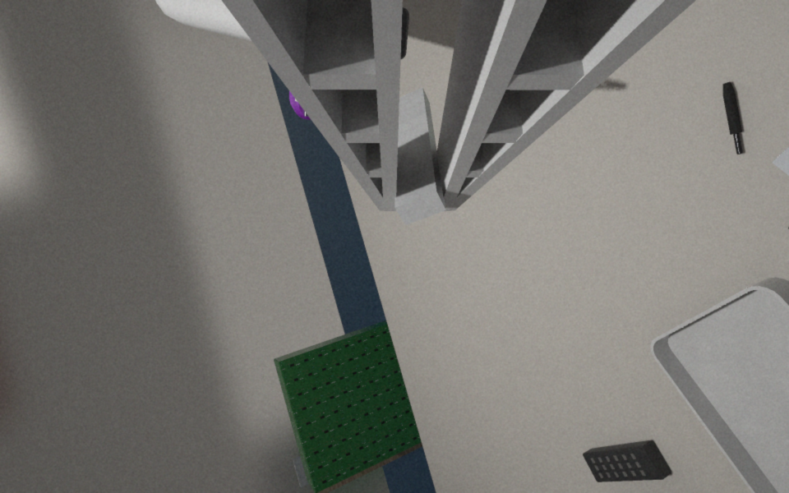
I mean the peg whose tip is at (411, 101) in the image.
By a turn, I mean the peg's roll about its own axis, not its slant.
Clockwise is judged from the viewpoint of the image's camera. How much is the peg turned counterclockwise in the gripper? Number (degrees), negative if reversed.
26

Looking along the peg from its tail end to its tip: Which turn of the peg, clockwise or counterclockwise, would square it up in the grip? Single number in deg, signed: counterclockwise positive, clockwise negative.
-26

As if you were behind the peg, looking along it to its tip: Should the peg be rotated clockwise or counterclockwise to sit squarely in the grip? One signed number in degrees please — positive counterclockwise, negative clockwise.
-26
